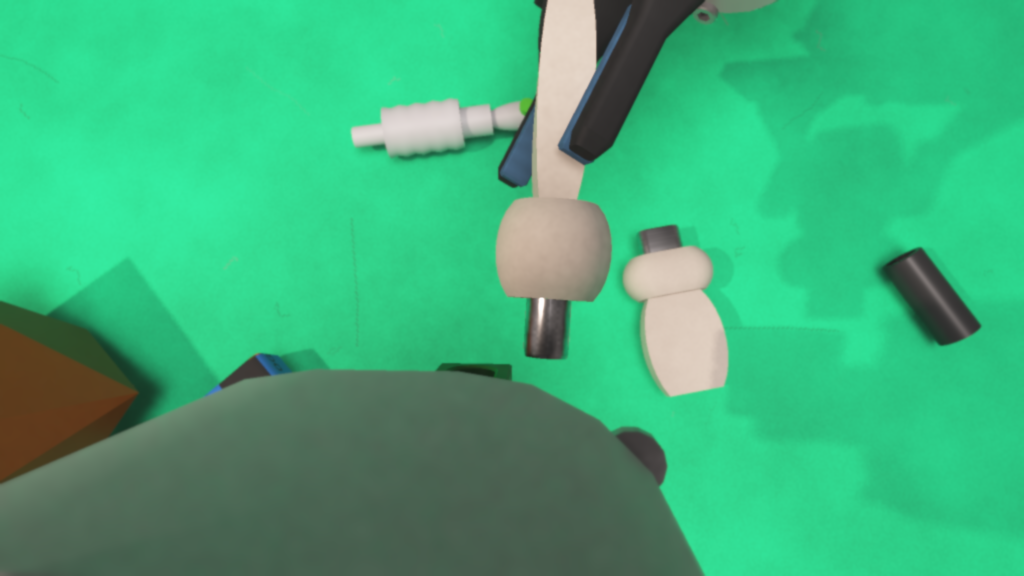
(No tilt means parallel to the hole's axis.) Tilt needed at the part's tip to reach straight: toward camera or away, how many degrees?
Away, 4°
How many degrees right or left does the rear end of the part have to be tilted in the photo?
3° left.
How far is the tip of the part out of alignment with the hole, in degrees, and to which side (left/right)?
3 degrees, left
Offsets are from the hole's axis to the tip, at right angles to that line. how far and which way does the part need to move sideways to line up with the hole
12 mm left
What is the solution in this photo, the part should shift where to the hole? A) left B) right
A
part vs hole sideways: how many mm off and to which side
12 mm, right
